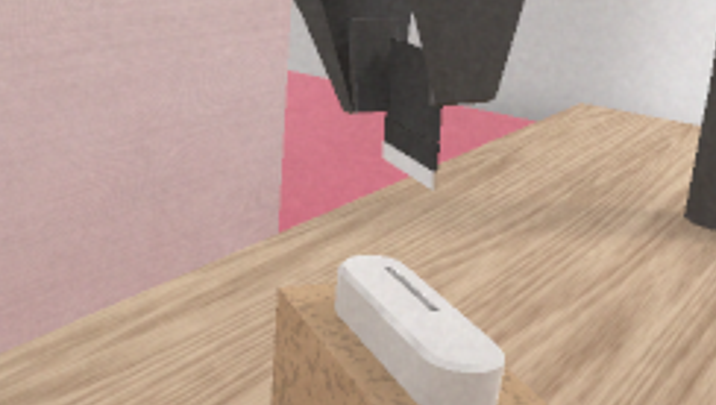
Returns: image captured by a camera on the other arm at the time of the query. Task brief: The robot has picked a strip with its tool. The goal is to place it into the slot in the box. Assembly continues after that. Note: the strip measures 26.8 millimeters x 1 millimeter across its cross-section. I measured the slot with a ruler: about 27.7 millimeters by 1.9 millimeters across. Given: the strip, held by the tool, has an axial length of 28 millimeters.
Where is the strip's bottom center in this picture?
(408, 173)
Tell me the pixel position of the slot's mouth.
(409, 287)
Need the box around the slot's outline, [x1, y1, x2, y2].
[383, 265, 439, 310]
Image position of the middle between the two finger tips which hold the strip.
(416, 108)
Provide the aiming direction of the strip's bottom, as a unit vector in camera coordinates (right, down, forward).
[-0.03, 0.89, 0.46]
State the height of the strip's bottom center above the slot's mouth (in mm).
29.4 mm
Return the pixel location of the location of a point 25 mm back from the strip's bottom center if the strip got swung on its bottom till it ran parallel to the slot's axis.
(421, 60)
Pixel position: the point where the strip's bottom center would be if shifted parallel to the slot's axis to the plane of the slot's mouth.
(393, 290)
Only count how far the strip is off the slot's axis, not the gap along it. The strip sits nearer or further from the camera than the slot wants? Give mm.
Nearer, 3.6 mm.
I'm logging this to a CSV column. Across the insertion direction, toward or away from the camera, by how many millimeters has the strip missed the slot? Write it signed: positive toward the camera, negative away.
3.6
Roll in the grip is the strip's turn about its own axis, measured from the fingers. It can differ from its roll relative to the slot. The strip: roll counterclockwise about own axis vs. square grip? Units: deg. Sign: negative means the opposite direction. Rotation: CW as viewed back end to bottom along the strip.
-17
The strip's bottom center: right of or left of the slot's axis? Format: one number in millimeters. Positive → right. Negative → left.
-3.8
